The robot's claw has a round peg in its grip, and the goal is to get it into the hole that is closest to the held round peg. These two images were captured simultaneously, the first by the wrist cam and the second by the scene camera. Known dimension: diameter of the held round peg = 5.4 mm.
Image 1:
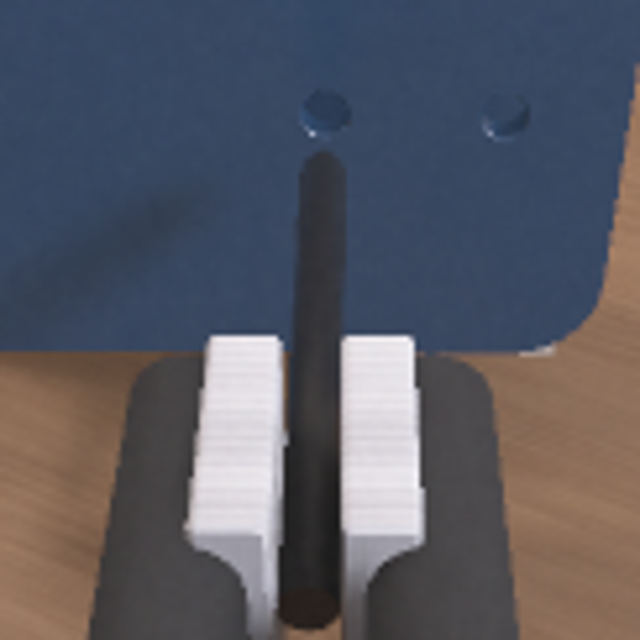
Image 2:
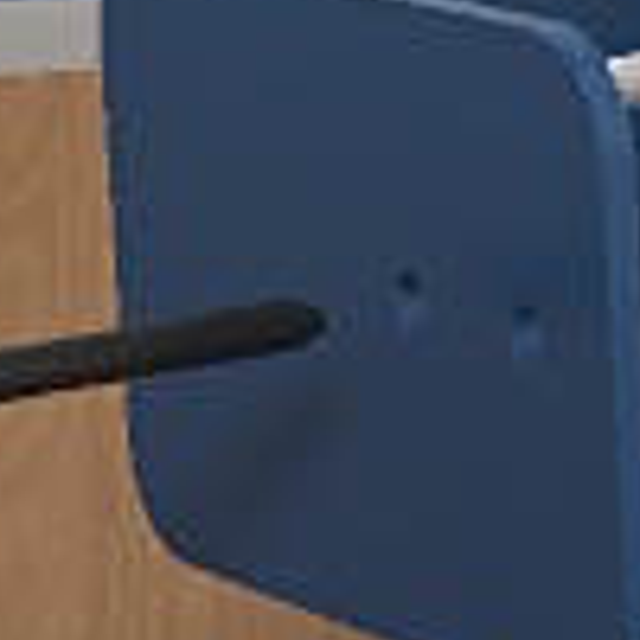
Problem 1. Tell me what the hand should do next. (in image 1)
It's lined up and straight, so push it straight in.

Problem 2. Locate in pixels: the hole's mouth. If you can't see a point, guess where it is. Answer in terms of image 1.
(325, 115)

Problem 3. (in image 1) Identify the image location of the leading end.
(323, 160)

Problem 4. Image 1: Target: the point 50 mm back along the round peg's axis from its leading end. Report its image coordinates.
(314, 439)

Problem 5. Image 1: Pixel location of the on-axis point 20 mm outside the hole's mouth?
(322, 203)

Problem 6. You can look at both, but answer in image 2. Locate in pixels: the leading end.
(318, 319)

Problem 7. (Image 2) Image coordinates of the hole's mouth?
(410, 302)

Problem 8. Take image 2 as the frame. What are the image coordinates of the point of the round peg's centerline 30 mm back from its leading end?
(52, 366)

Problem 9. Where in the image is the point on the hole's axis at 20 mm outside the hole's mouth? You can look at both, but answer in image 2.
(236, 334)

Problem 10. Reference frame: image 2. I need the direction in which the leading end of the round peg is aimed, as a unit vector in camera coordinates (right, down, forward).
[0.87, -0.17, 0.46]

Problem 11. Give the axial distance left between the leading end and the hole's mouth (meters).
0.011 m

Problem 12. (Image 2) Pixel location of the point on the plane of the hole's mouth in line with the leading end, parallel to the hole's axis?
(410, 302)

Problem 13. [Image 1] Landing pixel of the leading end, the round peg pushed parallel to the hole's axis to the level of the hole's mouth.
(325, 115)
